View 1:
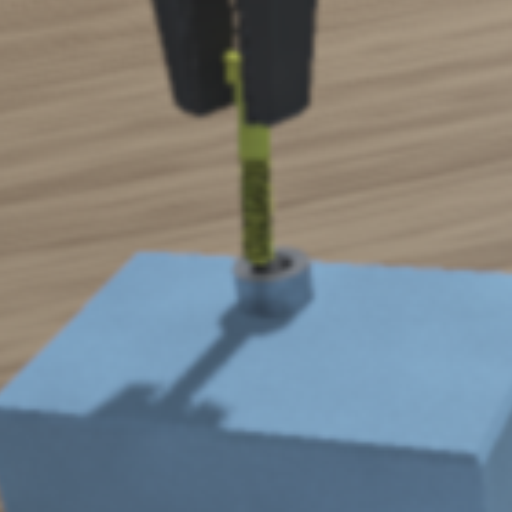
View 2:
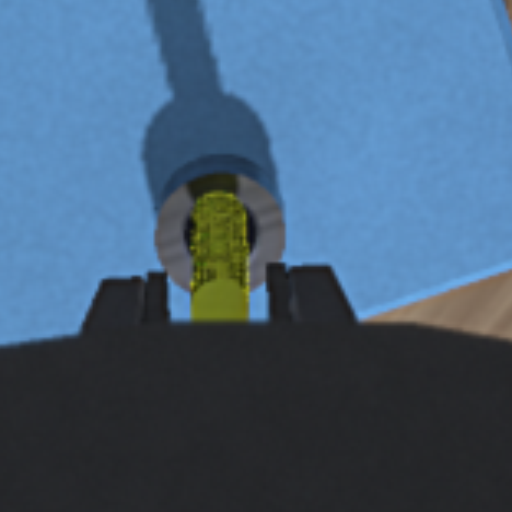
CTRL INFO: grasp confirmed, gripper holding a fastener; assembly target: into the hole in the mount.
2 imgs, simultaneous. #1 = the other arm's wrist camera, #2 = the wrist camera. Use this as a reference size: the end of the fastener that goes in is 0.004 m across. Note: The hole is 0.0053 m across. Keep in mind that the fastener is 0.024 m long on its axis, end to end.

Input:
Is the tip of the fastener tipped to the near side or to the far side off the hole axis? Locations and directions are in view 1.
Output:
near side
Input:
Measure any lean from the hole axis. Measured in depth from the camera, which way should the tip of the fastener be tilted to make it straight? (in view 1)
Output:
Away from the camera
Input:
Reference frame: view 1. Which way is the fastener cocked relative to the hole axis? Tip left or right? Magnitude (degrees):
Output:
left, 7 deg
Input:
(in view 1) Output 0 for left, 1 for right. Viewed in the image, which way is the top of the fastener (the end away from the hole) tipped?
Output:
1
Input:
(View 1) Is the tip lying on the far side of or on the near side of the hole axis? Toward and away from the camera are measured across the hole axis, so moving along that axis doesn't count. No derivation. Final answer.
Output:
near side
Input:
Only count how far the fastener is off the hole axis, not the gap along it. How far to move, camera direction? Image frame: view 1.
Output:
1.6 mm away from the camera.
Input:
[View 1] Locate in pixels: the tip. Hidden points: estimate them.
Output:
[258, 258]
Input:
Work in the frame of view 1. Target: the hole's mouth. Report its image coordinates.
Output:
[270, 263]
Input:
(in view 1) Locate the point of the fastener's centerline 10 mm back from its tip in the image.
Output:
[255, 177]
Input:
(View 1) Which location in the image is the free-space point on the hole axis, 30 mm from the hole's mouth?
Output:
[233, 24]
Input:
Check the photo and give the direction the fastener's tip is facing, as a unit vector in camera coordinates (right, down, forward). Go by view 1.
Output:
[0.00, 0.89, 0.45]
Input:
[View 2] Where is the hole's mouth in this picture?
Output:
[220, 236]
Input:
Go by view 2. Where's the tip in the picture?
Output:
[218, 215]
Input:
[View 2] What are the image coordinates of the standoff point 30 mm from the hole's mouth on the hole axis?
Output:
[221, 394]
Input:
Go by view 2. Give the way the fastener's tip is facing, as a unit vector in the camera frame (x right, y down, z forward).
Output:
[-0.08, -0.27, 0.96]
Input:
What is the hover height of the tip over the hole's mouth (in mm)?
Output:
1.7 mm
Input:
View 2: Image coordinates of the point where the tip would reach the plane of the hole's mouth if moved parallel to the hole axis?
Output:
[218, 208]
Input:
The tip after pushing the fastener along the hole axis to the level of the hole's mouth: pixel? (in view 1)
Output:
[260, 271]
